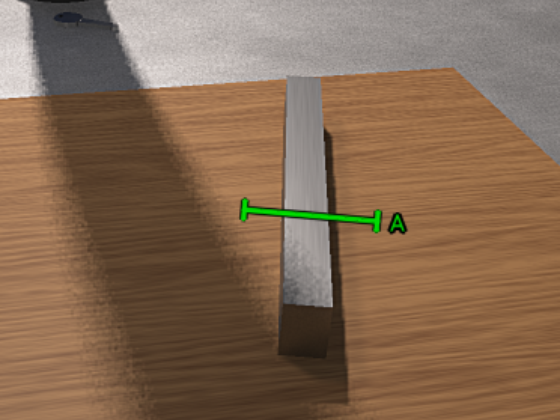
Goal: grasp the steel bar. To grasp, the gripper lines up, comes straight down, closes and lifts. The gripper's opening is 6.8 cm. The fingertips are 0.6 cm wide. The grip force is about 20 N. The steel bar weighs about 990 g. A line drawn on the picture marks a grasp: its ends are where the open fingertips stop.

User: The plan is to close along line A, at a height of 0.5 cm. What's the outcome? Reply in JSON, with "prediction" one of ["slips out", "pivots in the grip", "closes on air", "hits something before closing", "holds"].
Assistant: {"prediction": "holds"}
